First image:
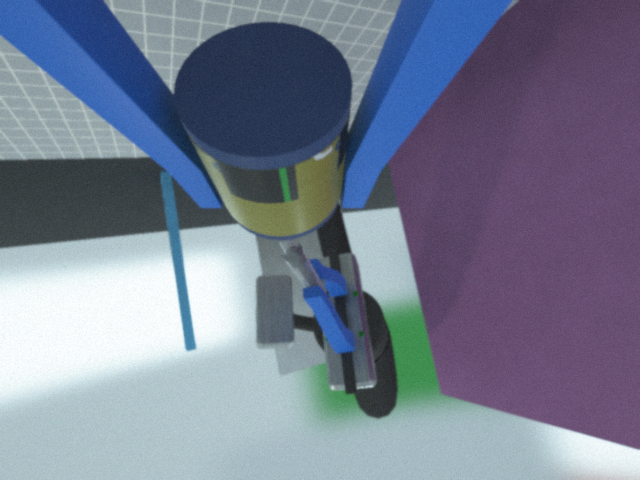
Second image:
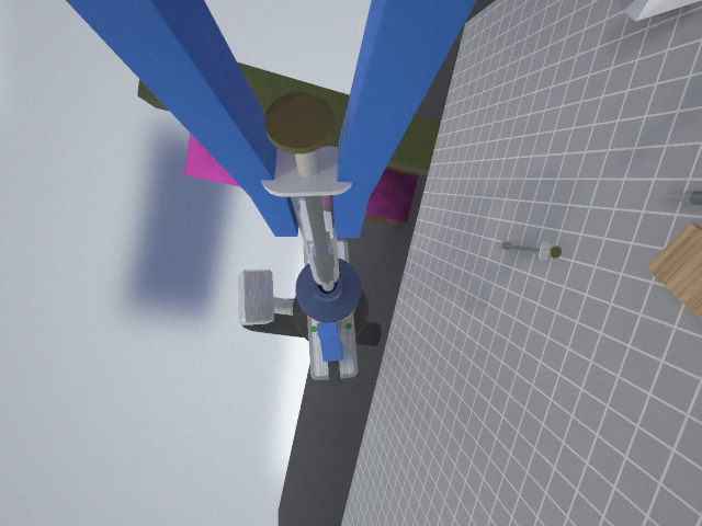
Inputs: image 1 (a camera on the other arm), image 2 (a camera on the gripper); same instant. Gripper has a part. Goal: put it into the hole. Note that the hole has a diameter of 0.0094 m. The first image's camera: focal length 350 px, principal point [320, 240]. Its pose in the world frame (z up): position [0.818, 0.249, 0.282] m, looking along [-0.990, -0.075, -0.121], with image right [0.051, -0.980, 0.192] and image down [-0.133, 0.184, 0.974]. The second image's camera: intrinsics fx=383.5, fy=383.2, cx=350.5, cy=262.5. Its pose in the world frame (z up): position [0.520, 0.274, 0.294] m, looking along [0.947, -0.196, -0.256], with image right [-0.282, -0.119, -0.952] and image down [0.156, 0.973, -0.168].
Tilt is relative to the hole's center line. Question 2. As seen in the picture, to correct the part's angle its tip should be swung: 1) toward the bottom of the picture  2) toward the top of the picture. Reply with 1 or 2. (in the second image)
2
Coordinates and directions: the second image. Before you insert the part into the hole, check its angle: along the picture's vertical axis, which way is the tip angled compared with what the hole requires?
Down
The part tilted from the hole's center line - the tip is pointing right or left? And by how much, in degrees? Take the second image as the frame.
right, 1.2°
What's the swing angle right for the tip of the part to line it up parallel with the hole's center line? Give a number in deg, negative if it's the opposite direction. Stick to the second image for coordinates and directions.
-1.2
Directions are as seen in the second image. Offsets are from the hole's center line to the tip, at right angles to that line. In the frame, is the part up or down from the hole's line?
It's down from the line in the frame.
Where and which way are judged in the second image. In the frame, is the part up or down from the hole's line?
It's down from the line in the frame.
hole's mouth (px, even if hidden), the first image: [288, 213]
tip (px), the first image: [282, 237]
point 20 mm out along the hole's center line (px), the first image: [292, 236]
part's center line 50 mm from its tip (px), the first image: [305, 273]
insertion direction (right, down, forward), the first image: [0.00, -0.38, -0.93]
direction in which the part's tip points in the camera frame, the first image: [-0.15, -0.38, -0.91]
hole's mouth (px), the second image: [327, 283]
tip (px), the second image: [328, 285]
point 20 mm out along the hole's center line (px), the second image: [325, 277]
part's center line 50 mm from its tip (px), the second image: [319, 237]
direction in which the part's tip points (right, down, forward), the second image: [-0.01, 0.34, 0.94]
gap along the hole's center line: 23.1 mm
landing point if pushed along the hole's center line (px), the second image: [329, 292]
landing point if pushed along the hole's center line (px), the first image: [276, 211]
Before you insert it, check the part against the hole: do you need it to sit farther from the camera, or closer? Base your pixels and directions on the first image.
Closer
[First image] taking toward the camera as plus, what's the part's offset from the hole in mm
-1.7 mm
